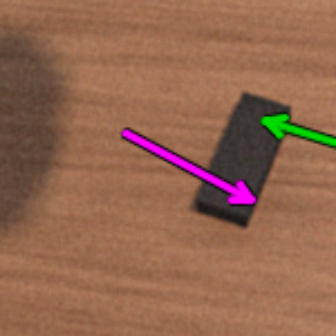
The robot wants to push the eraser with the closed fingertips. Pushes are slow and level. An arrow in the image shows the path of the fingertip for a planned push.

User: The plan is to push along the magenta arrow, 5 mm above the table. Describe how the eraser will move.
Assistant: It slides, and turns counterclockwise by about 35° (seen from above).
